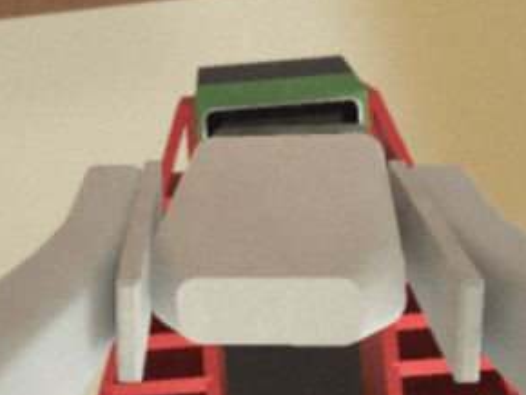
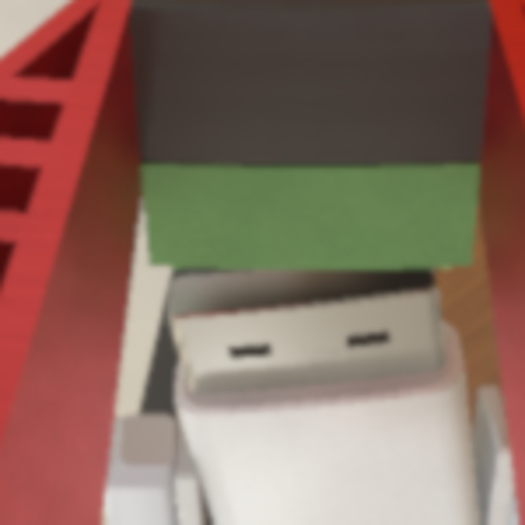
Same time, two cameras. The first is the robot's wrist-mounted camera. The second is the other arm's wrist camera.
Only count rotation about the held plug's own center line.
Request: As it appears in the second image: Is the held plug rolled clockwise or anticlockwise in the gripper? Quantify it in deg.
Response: 4.3° clockwise
